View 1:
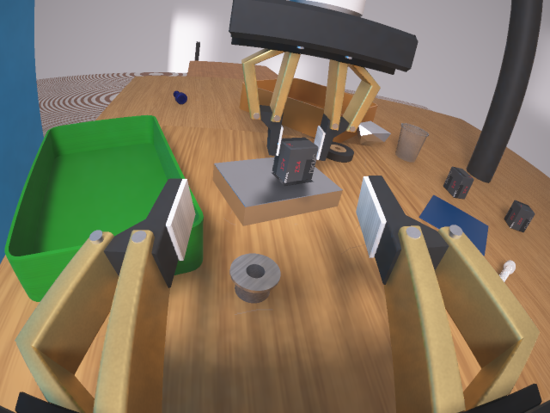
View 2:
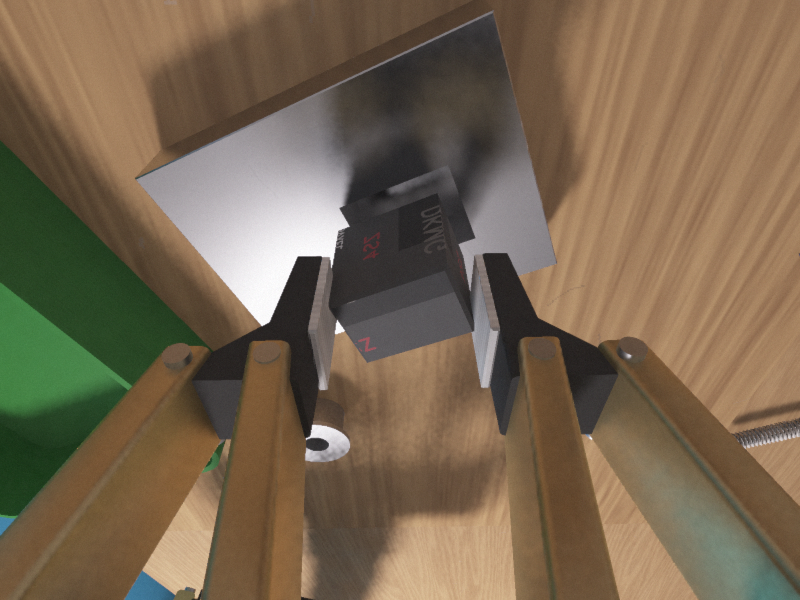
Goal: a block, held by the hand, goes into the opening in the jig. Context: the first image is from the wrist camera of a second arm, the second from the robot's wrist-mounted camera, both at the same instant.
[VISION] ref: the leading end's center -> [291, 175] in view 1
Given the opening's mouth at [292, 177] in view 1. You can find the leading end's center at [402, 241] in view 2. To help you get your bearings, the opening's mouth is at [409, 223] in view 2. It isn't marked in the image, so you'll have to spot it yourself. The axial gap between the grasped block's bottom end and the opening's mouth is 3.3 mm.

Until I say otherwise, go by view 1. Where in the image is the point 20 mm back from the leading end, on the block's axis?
[296, 154]
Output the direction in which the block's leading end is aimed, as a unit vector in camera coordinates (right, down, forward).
[-0.16, 0.82, 0.55]
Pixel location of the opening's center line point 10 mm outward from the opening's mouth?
[294, 166]
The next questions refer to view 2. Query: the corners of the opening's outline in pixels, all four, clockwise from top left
[338, 207], [448, 164], [475, 238], [376, 272]
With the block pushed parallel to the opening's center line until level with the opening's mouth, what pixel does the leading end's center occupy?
[401, 234]
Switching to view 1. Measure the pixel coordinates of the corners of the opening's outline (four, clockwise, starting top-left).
[271, 172], [299, 169], [313, 181], [284, 186]
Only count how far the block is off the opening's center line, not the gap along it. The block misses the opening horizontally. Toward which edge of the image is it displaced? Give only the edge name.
left
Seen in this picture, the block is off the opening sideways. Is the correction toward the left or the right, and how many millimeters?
Toward the right, 1 mm
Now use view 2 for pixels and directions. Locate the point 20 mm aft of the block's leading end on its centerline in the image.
[402, 288]
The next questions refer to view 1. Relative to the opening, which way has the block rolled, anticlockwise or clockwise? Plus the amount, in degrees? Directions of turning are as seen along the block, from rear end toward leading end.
0°
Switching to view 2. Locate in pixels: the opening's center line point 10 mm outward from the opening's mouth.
[409, 244]
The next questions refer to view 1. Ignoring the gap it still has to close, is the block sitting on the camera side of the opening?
Yes
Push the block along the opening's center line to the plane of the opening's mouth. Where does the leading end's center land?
[291, 178]
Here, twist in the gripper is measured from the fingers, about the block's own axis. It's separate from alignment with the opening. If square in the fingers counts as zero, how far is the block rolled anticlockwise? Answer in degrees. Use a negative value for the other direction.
22
